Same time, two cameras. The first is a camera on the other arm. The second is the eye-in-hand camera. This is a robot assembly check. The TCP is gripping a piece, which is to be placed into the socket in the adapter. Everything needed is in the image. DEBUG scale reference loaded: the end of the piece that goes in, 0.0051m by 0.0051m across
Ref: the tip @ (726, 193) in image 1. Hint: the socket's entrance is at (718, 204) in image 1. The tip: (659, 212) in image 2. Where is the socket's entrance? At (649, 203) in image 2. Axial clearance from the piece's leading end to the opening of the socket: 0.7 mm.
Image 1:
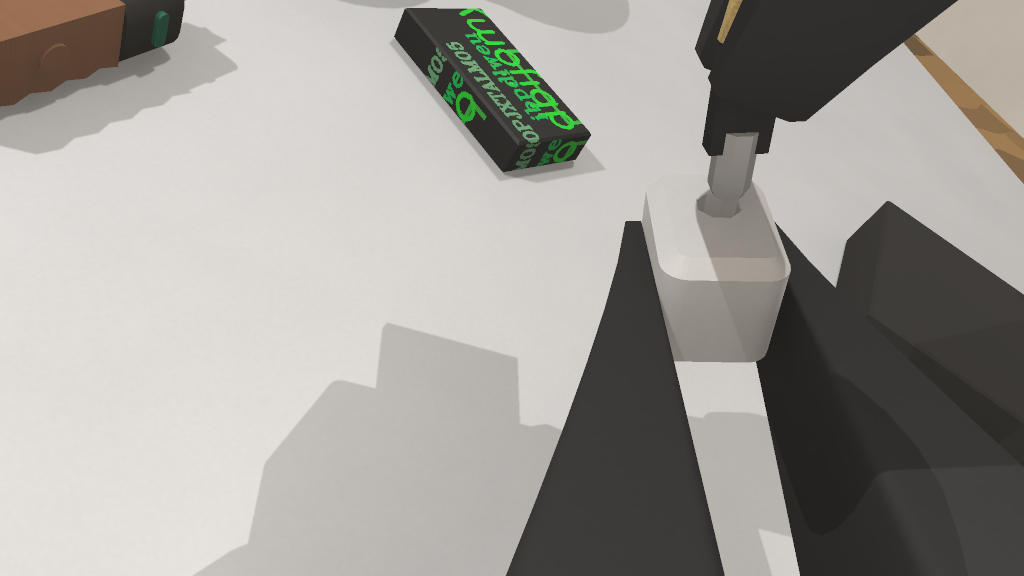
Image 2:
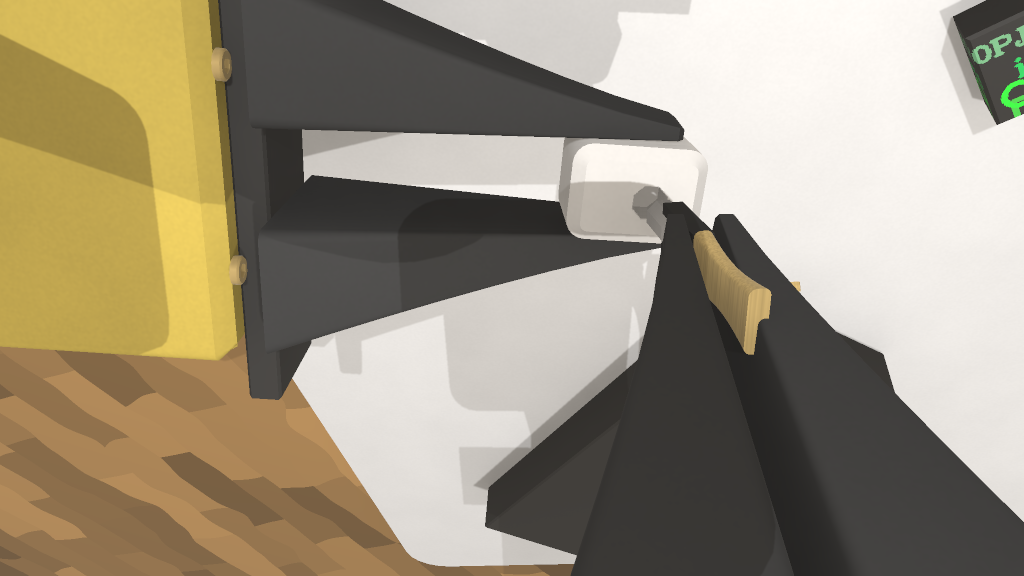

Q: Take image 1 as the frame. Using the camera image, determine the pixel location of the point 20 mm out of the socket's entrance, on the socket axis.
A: (747, 61)

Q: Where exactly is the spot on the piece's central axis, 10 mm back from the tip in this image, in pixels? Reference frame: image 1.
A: (739, 123)

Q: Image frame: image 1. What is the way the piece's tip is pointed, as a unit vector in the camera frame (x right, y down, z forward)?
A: [0.00, 0.80, 0.60]

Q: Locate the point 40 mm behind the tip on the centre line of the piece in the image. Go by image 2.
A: (756, 321)

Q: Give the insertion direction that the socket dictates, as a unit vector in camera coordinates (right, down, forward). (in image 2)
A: [-0.04, -0.40, 0.91]

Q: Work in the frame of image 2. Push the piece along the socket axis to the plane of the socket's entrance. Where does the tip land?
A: (659, 211)

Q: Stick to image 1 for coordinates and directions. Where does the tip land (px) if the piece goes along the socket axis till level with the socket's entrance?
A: (726, 197)

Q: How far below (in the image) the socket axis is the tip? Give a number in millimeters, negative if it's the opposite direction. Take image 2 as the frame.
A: 1

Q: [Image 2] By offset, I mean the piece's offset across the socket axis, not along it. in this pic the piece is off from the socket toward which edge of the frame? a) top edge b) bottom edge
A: b

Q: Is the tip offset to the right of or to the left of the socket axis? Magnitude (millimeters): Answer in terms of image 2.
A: Right, 2 mm

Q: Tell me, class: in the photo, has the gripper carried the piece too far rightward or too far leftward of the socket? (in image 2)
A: It has carried it too far rightward.

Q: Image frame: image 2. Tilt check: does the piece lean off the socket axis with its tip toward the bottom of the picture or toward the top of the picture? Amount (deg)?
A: 0°

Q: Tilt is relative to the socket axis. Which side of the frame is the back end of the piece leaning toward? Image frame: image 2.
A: Right
